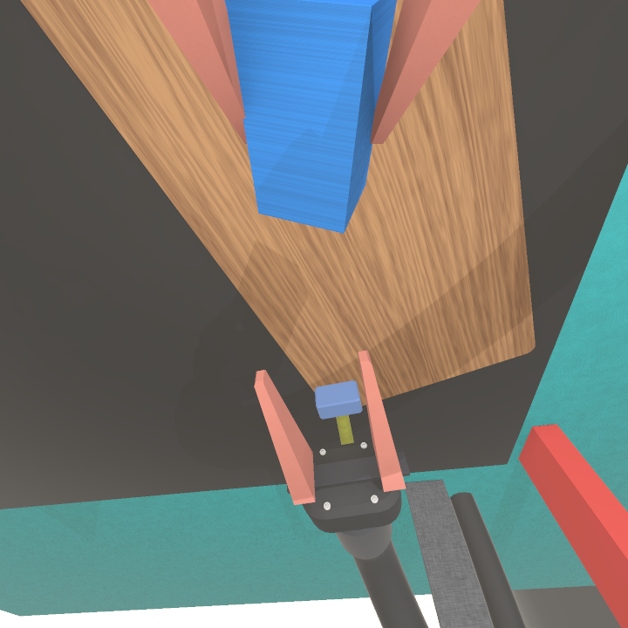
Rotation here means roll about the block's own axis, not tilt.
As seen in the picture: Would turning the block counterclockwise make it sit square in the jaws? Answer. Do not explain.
Yes

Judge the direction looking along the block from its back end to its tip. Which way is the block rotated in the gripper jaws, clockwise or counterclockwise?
Clockwise
